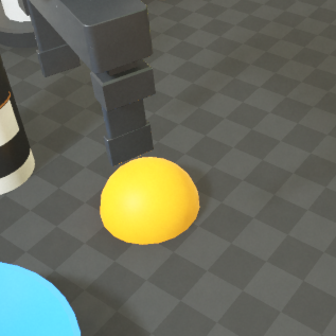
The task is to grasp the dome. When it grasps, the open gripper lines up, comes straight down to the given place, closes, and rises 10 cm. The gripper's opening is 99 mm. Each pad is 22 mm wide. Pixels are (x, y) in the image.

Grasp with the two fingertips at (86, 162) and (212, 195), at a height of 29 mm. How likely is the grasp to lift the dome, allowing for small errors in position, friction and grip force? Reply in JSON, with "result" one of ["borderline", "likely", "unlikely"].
{"result": "unlikely"}
